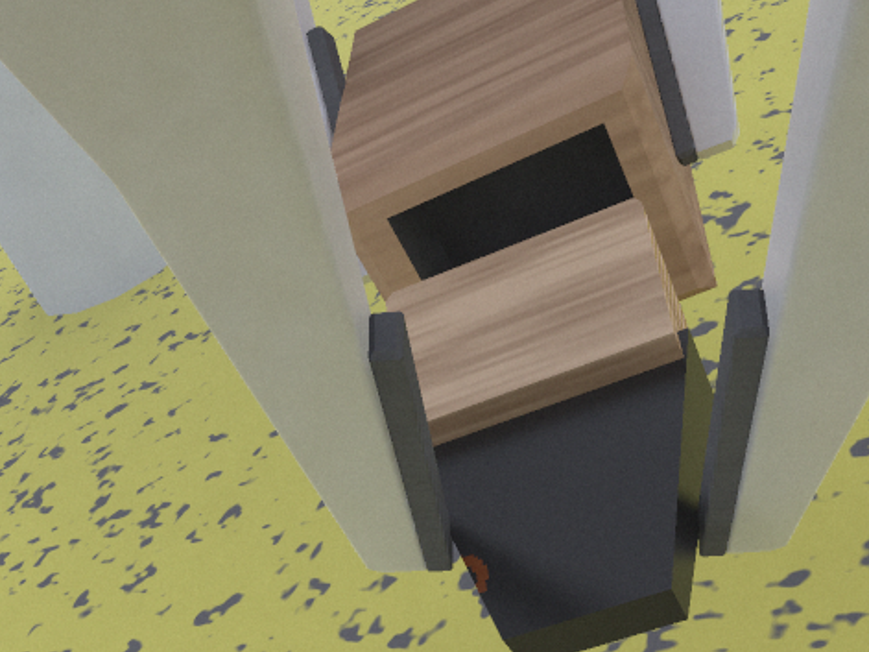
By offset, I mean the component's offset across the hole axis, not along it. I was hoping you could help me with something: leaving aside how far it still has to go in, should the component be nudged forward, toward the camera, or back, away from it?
back
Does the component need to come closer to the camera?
No.
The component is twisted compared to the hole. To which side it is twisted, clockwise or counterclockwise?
Clockwise
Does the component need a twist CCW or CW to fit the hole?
It needs a 2° twist CCW.
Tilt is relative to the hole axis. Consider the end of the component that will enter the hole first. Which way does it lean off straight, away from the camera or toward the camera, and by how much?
Toward the camera, 12°
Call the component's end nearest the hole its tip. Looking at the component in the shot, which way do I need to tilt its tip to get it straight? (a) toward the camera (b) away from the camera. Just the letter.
b
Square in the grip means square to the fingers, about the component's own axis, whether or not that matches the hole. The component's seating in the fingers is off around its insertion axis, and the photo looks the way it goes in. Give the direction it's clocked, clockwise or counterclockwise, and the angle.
counterclockwise, 18°
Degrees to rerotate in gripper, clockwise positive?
+18°
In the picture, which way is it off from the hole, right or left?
right
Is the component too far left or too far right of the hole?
right
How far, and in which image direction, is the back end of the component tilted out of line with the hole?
6° to the right
